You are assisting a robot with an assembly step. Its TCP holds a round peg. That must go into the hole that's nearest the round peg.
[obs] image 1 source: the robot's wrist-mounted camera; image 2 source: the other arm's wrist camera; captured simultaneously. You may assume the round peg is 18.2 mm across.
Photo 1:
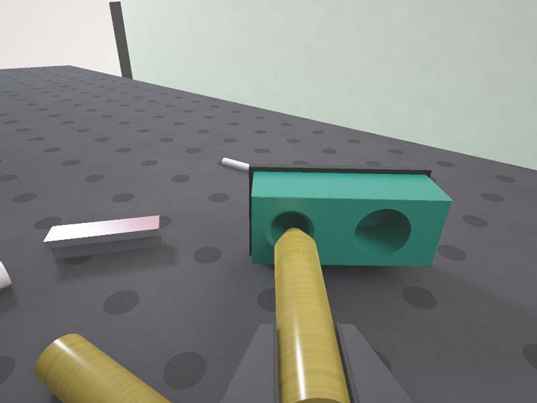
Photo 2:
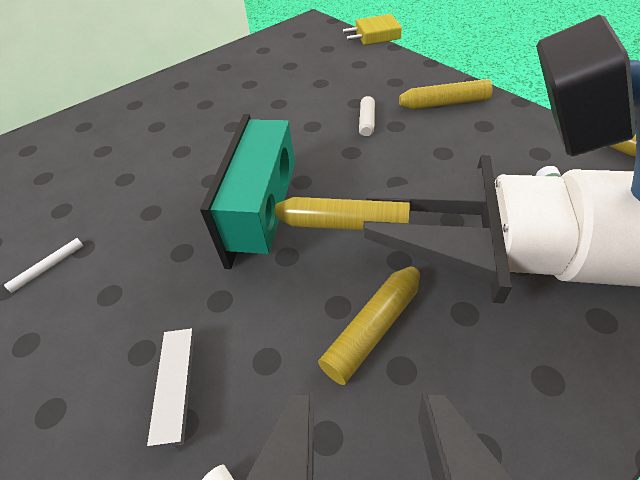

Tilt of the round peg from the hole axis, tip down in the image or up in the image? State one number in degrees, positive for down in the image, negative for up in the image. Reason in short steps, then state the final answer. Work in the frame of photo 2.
Tip at (276, 210)
50 mm back along its center line: (356, 215)
If it were straight, that would be at (356, 215)
The difference has a component of 0.0 px down in the image
At about 1.66 px/mm, that's 0.0 / 1.66 = 0.0 mm
Its back end leans asin(0.0 / 50) = 0° that way
Answer: 0
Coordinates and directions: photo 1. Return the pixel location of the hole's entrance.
(290, 231)
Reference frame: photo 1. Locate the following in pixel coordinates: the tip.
(293, 235)
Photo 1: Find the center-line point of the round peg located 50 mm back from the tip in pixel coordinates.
(304, 321)
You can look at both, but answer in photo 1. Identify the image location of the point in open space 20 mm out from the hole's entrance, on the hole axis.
(292, 258)
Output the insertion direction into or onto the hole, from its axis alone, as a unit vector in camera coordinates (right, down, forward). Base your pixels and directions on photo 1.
[0.00, -0.47, 0.88]
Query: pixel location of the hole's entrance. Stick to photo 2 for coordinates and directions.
(270, 212)
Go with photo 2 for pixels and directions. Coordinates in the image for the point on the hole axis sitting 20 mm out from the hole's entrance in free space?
(302, 213)
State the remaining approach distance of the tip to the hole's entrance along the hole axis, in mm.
3.3 mm
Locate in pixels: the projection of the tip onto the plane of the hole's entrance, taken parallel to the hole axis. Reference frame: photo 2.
(271, 210)
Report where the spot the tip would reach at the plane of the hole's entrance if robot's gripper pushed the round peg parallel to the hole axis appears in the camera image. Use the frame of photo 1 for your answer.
(293, 232)
